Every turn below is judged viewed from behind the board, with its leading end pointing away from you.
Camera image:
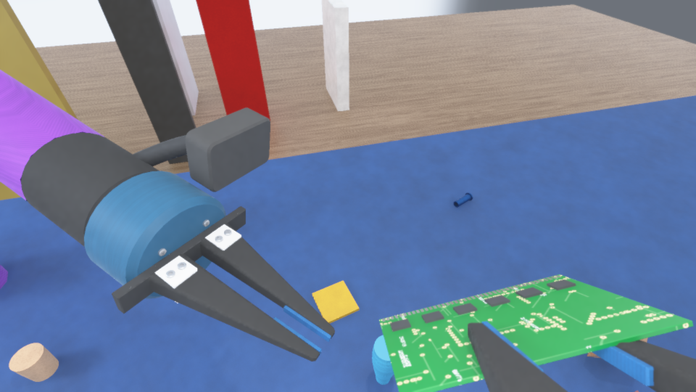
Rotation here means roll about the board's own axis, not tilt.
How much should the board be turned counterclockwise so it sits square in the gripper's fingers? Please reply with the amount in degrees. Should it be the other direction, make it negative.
-12.8

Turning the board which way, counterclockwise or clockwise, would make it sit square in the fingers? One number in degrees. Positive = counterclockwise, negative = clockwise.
-12.8
